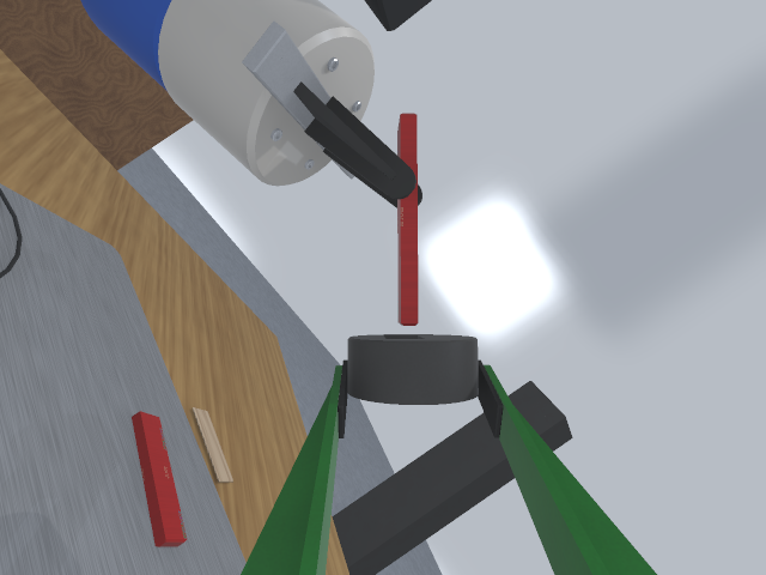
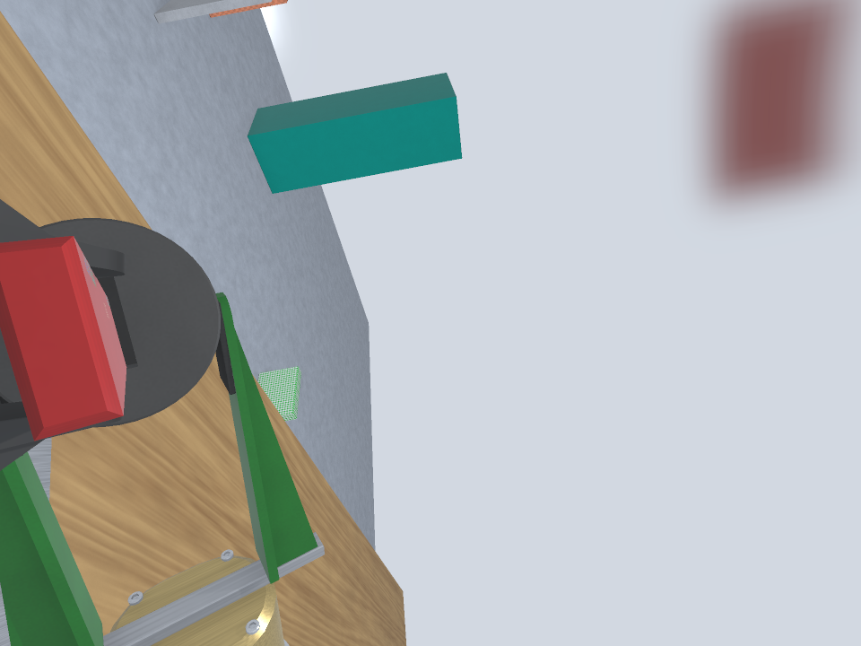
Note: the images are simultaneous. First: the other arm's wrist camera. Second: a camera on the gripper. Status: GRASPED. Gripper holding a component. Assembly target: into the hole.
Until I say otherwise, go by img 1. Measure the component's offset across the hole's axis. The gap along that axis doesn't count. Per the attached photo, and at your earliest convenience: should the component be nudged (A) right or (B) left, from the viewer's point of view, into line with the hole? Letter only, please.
B

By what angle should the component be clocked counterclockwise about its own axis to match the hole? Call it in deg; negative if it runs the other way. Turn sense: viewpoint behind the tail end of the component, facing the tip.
0.0

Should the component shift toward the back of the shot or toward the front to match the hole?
Toward the back

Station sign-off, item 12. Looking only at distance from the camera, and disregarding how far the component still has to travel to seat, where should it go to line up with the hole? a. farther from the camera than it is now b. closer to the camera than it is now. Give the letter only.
a

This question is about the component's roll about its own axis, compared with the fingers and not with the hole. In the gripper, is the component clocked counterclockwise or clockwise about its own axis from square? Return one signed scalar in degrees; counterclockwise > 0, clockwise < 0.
13.6

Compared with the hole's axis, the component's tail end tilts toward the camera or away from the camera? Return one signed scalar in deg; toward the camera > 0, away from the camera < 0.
0.0
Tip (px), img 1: (407, 325)
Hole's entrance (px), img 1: (402, 337)
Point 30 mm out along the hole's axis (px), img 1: (402, 261)
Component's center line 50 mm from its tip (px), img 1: (407, 198)
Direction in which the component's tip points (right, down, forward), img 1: [0.00, 1.00, -0.06]
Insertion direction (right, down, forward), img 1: [0.00, 1.00, -0.06]
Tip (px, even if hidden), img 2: (100, 336)
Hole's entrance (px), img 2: (89, 324)
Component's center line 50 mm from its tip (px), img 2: (82, 336)
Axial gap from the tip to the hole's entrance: 4.8 mm
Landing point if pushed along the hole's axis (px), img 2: (101, 336)
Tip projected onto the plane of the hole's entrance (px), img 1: (407, 337)
